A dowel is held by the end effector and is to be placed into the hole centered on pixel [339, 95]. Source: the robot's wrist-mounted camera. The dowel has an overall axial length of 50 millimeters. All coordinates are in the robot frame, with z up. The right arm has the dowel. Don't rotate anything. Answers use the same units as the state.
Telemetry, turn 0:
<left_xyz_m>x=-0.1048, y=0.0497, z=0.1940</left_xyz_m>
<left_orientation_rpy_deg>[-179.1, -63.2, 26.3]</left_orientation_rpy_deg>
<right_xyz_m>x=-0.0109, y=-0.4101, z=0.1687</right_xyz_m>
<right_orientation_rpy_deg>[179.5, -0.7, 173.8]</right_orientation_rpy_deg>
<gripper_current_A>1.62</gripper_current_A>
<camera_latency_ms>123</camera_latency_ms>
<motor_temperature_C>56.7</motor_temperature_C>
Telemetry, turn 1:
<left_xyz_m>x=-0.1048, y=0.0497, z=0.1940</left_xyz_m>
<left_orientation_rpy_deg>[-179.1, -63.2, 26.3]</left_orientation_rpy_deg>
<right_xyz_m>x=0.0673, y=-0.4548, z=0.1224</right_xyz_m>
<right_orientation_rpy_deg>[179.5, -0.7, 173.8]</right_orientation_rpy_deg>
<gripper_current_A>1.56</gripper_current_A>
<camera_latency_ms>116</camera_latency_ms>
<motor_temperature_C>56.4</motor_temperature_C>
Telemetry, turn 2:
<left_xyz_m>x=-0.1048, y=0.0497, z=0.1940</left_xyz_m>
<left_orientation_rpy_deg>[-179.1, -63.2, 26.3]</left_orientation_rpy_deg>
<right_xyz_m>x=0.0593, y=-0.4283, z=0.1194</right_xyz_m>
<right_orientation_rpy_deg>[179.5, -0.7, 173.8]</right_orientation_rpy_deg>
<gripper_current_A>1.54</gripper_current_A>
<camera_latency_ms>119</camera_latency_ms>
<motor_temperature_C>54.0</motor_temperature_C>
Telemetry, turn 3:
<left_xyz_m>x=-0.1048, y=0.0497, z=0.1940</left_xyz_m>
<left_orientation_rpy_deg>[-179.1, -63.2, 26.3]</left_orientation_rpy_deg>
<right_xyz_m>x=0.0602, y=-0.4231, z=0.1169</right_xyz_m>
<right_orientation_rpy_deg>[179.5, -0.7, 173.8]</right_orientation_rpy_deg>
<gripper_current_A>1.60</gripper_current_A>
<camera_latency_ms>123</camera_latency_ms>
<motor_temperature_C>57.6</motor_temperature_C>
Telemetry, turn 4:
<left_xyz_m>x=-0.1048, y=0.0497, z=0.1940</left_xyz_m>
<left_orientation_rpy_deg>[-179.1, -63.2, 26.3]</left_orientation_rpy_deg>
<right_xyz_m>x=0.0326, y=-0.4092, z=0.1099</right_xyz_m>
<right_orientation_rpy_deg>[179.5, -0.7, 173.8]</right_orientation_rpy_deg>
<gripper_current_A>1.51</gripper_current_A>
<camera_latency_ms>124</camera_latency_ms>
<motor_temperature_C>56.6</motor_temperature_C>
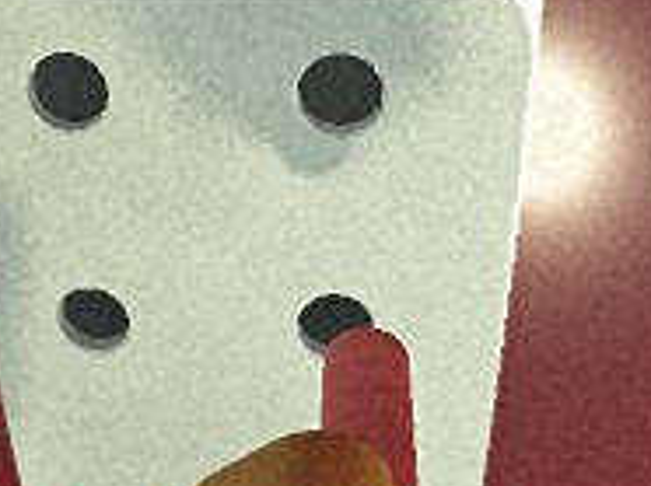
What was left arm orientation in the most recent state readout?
[-179.1, -63.2, 26.3]
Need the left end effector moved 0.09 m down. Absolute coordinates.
x=-0.1048, y=0.0497, z=0.1040
